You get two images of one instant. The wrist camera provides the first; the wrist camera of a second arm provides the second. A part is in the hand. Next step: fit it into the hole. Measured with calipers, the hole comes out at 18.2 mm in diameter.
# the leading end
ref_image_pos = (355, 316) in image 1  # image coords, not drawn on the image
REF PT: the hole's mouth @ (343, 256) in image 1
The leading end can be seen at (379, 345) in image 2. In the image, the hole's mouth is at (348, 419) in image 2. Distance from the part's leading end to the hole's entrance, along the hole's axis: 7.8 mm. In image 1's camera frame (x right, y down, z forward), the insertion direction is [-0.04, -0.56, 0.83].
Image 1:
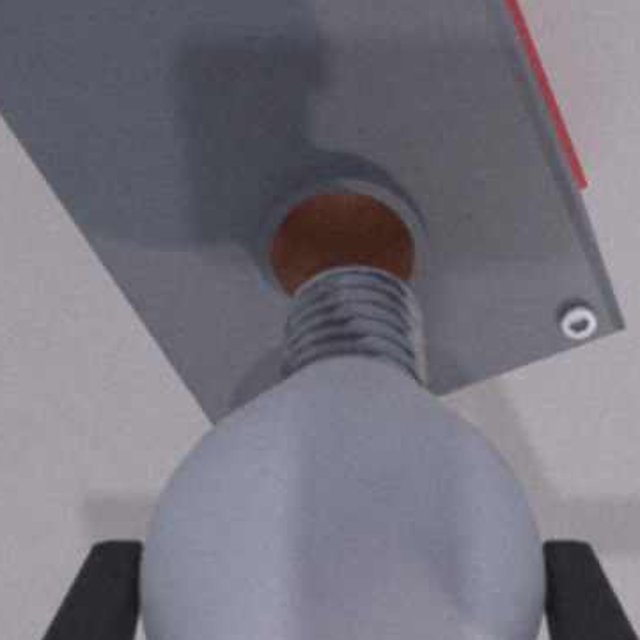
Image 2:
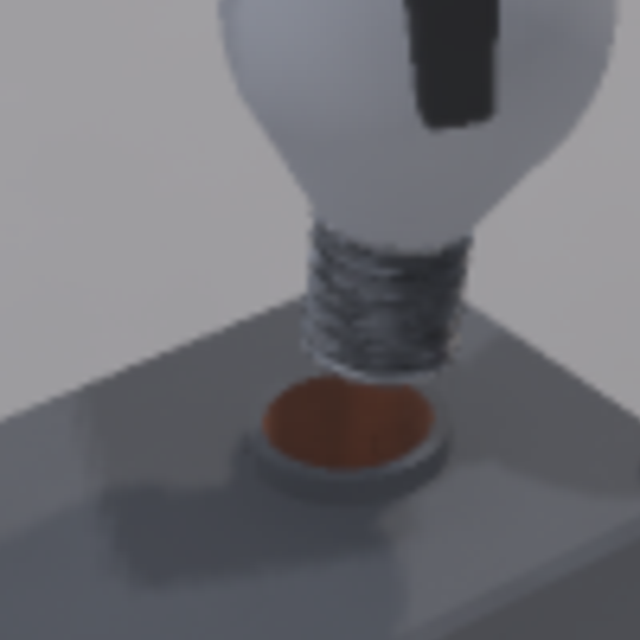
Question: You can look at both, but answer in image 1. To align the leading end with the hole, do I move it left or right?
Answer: Left
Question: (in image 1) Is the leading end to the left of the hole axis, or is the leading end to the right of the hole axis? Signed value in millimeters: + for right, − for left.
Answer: 1.7
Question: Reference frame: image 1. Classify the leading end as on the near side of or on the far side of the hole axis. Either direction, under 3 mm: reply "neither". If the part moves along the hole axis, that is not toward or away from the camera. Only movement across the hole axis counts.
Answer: Far side
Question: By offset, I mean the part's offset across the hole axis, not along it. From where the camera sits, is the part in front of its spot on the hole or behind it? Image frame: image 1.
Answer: behind
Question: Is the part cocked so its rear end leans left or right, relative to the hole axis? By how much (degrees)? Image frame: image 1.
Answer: Left, 1.0°
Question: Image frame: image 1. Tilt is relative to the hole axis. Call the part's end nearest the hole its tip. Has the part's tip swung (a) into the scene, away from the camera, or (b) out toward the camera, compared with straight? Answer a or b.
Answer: b
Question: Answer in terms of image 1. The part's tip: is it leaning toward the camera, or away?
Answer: toward
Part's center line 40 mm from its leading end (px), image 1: (344, 584)
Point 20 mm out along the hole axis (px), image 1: (340, 346)
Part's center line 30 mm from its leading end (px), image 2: (408, 90)
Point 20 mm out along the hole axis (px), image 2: (342, 257)
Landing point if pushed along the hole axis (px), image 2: (380, 406)
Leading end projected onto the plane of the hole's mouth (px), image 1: (355, 282)
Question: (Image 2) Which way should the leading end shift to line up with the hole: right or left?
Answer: Left
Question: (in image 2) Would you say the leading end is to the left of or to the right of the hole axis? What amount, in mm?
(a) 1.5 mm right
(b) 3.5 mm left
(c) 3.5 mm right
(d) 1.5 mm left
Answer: c
